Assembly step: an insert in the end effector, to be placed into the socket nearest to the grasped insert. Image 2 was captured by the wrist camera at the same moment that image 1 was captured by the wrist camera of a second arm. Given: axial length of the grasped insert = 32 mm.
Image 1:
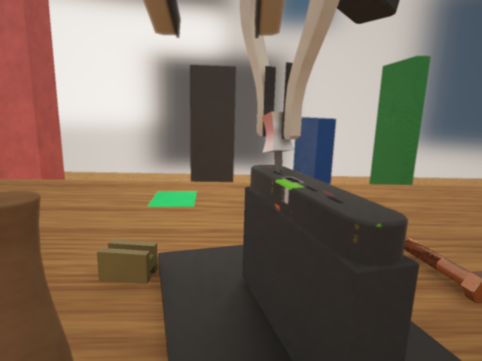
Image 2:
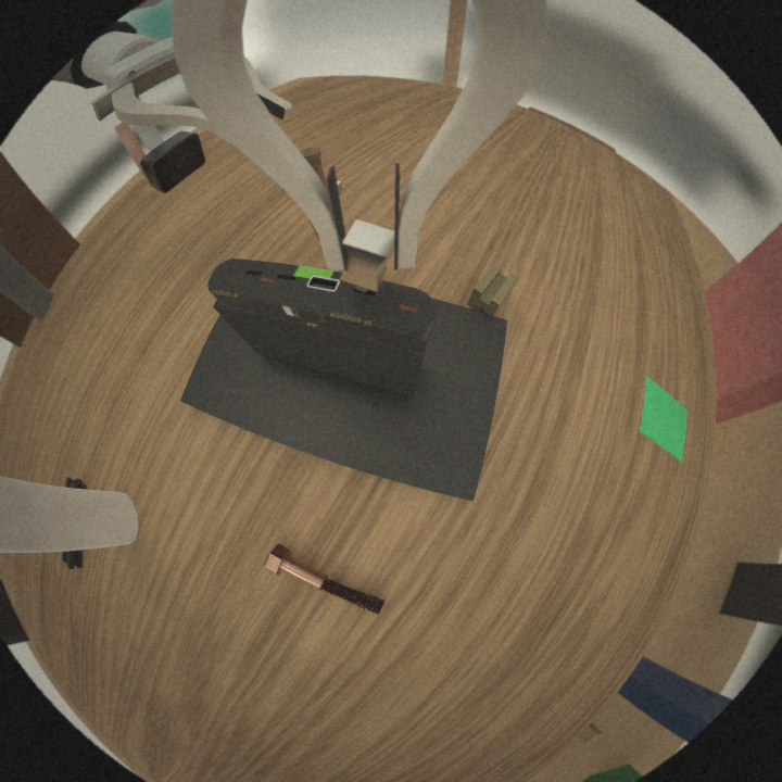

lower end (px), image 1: [278, 172]
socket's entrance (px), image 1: [277, 173]
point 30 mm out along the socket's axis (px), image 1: [280, 118]
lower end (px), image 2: [360, 290]
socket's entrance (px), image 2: [364, 291]
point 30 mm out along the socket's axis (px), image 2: [357, 239]
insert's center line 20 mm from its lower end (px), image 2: [366, 260]
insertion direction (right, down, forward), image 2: [0.00, 0.29, 0.96]
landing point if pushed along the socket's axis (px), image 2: [361, 291]
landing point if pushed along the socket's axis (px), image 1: [278, 173]
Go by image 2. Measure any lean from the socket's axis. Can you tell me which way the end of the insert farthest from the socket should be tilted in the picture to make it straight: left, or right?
Left
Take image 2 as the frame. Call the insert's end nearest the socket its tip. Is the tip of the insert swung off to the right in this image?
No.
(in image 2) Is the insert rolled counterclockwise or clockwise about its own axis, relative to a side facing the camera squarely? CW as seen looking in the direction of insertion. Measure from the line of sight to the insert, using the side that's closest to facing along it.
clockwise
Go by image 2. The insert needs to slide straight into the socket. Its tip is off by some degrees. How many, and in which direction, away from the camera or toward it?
5 degrees, away from the camera.
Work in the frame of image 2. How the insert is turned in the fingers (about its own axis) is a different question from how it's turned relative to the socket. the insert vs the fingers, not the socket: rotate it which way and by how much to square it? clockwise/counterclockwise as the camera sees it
counterclockwise, 17°
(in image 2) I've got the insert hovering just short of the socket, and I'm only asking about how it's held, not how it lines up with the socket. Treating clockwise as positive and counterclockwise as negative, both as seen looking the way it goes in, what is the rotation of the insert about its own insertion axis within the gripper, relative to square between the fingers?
17°
